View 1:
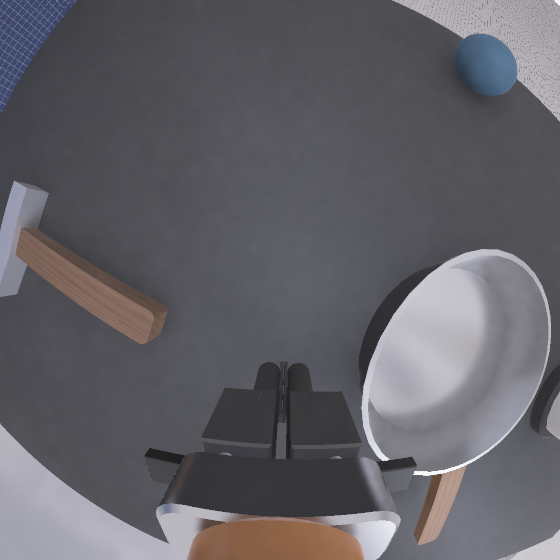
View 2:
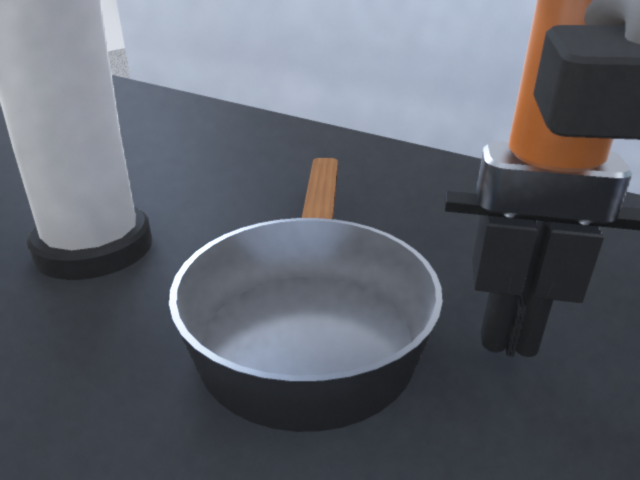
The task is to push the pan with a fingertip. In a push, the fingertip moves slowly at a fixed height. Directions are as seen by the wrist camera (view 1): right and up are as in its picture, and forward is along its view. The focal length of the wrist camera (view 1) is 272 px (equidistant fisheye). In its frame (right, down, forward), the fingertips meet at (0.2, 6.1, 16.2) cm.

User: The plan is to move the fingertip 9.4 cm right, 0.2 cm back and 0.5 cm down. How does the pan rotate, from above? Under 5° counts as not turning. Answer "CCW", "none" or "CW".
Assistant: none

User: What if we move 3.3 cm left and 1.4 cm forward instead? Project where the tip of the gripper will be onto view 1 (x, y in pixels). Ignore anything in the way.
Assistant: (234, 370)

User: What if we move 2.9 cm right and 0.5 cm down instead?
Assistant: (329, 384)

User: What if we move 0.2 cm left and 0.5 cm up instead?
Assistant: (280, 369)
